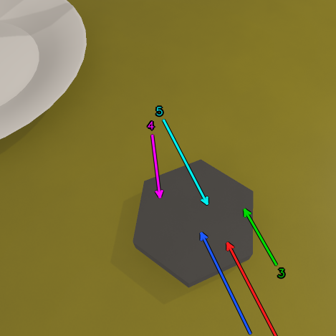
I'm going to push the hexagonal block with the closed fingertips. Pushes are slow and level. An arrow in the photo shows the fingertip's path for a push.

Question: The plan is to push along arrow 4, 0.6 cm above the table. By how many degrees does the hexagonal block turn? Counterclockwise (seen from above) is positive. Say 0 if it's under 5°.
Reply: 15
